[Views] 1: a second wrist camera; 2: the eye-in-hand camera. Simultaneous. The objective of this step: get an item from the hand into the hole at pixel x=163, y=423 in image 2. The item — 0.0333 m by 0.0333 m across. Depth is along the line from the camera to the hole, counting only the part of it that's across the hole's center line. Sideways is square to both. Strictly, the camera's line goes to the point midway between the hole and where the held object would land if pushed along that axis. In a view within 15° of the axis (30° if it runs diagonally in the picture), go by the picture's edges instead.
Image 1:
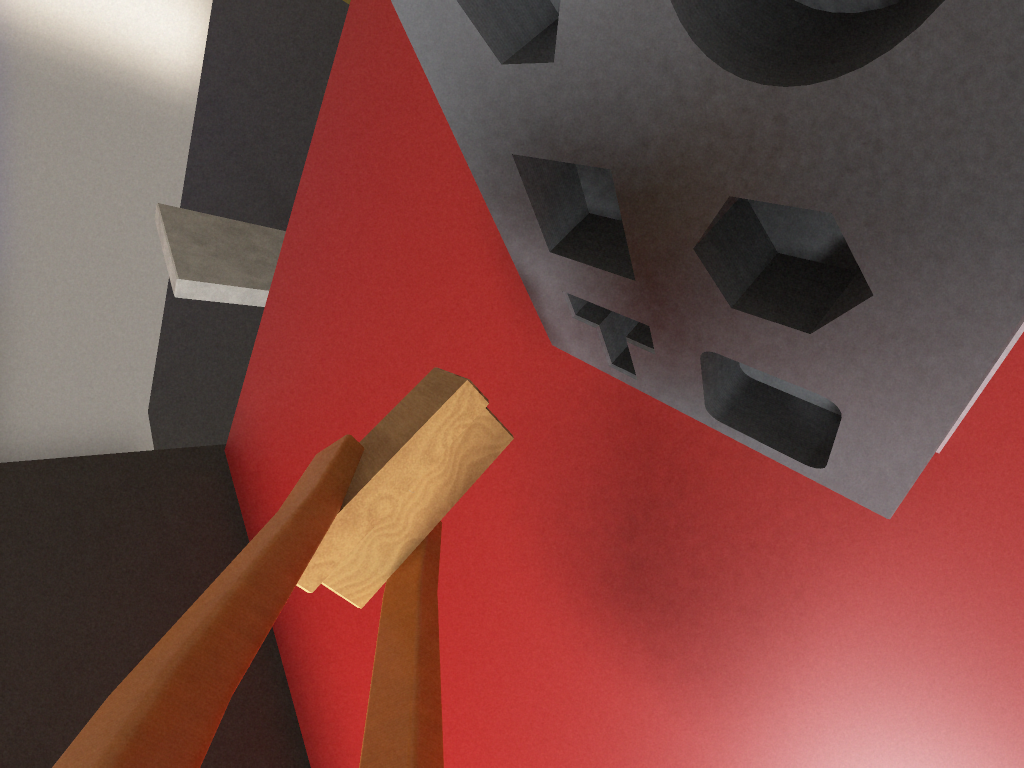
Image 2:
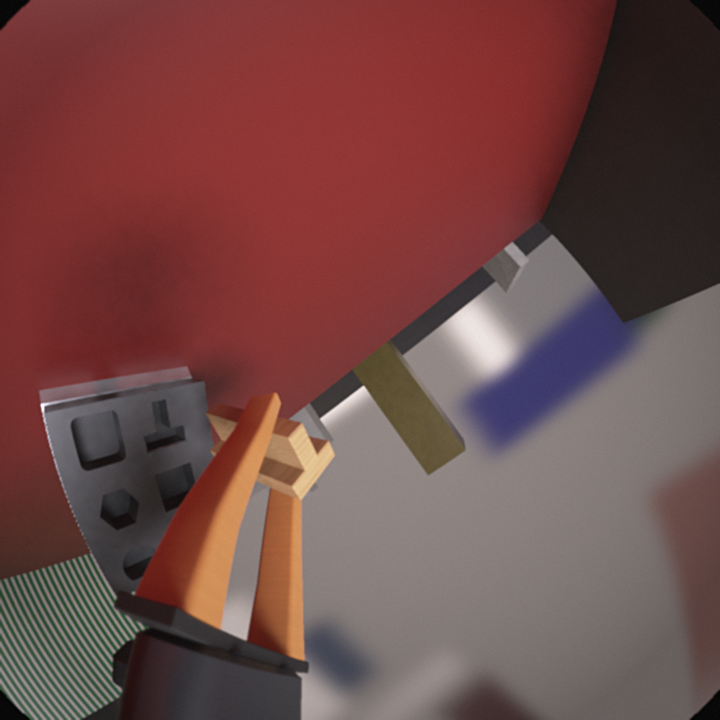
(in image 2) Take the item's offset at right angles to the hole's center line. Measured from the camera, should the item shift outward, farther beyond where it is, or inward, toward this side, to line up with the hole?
Inward

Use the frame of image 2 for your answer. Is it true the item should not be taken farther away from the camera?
Yes

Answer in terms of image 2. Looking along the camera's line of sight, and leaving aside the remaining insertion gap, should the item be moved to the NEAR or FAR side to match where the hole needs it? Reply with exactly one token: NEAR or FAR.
NEAR

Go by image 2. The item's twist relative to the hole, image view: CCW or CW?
CCW

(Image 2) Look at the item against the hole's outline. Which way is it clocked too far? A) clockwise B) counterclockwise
B

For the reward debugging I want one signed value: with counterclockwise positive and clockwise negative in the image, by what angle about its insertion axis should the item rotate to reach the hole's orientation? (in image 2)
-23.7°

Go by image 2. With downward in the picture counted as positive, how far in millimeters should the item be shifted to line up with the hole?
+14 mm

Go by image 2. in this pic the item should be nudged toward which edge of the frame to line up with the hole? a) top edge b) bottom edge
b

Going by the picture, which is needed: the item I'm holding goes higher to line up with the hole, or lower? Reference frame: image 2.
lower
